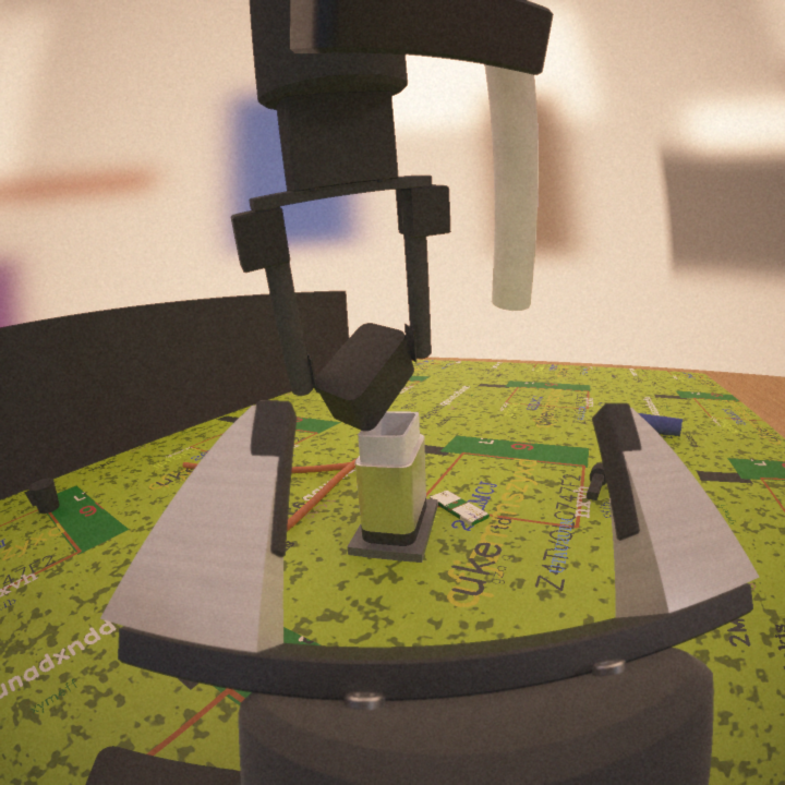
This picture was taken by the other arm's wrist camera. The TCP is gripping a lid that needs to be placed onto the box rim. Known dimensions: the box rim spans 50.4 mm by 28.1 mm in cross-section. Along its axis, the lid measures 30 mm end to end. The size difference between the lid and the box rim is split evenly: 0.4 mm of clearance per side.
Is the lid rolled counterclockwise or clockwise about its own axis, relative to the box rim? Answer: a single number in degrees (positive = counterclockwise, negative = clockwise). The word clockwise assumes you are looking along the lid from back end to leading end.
-24
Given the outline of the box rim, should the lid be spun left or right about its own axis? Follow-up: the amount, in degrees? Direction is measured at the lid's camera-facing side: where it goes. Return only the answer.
Right, 24 degrees
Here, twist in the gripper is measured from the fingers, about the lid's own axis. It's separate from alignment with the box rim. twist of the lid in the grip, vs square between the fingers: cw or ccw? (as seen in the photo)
ccw
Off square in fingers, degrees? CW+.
-31°
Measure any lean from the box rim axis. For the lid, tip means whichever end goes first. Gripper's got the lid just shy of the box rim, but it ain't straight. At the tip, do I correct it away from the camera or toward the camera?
Toward
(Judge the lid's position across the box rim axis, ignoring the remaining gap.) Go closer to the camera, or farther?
Closer.
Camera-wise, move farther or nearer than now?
Nearer
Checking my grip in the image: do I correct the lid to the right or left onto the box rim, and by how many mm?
Right, 9.1 mm
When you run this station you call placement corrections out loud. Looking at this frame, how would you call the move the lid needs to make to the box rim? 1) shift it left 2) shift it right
2
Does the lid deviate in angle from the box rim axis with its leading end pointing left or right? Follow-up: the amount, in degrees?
Right, 12 degrees
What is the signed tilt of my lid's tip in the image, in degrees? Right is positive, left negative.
12°
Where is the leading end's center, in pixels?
(373, 391)
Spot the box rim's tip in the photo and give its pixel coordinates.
(390, 423)
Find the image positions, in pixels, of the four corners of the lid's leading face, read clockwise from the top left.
(376, 354), (418, 366), (370, 434), (327, 416)
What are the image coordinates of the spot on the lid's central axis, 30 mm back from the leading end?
(359, 358)
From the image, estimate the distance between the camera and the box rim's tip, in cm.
24.4 cm
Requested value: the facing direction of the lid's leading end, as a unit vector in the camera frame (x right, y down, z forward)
[0.23, 0.62, 0.75]
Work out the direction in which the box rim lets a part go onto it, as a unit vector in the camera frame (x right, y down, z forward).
[0.06, 0.97, 0.23]
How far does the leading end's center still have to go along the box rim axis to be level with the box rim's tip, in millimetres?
19.1 mm
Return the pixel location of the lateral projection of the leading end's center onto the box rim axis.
(388, 393)
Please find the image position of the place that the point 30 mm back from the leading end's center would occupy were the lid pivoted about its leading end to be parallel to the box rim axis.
(370, 343)
